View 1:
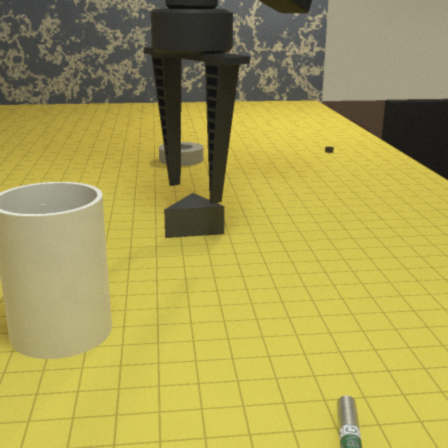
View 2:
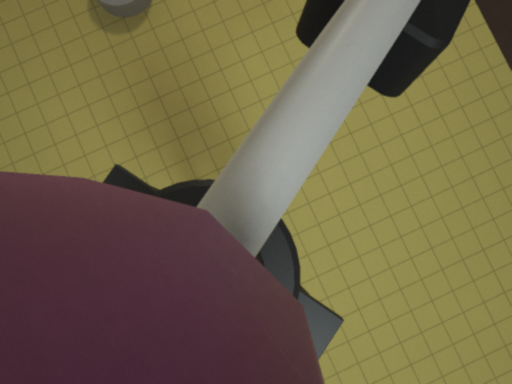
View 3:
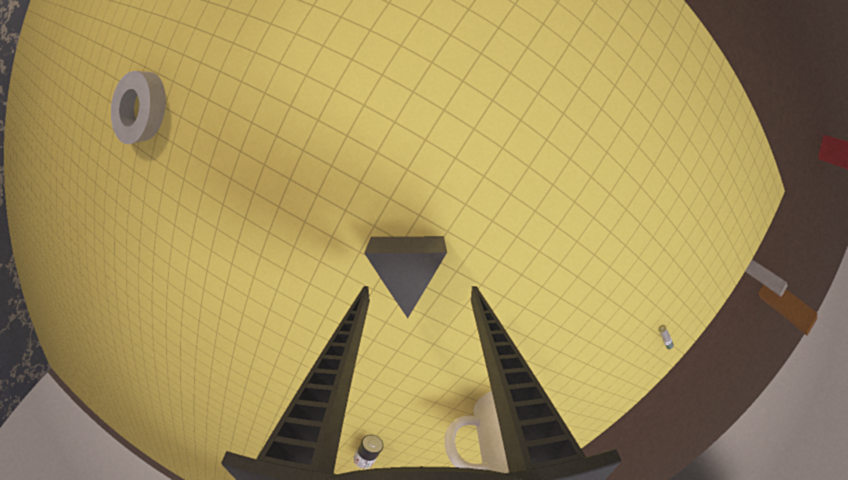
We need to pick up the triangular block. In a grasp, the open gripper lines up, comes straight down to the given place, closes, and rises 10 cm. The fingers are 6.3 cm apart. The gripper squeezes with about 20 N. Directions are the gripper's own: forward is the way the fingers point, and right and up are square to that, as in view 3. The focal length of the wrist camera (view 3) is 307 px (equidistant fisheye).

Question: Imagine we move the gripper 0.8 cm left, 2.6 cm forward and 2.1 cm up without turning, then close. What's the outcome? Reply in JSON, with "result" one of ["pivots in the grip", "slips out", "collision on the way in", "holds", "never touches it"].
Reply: {"result": "holds"}
